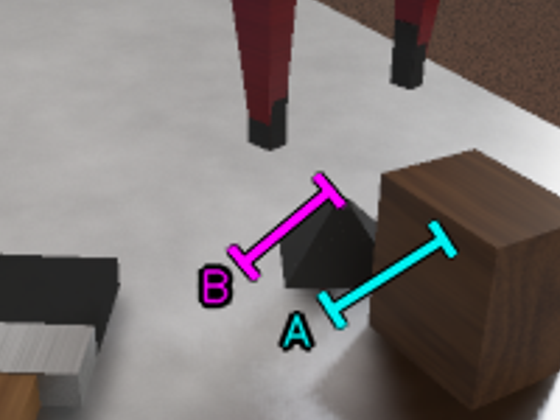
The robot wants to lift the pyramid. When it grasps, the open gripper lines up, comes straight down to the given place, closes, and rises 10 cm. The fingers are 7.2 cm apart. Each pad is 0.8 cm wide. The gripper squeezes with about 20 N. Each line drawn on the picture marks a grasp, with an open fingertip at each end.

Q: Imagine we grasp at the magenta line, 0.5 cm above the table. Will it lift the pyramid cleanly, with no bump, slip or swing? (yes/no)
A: no
